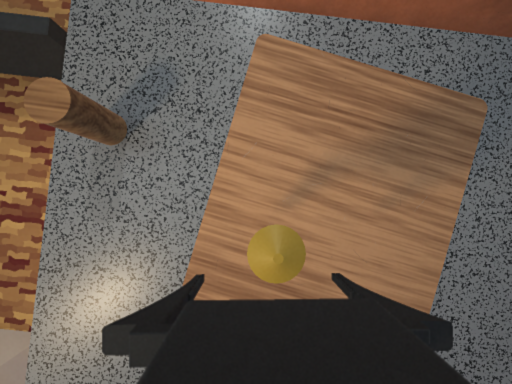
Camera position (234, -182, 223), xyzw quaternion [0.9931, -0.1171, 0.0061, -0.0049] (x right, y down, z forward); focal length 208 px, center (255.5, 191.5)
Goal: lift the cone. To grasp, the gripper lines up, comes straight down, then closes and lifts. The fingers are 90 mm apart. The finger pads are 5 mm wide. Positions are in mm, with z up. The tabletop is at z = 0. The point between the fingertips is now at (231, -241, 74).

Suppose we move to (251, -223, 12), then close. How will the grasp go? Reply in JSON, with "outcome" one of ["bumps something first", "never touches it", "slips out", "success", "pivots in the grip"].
{"outcome": "never touches it"}
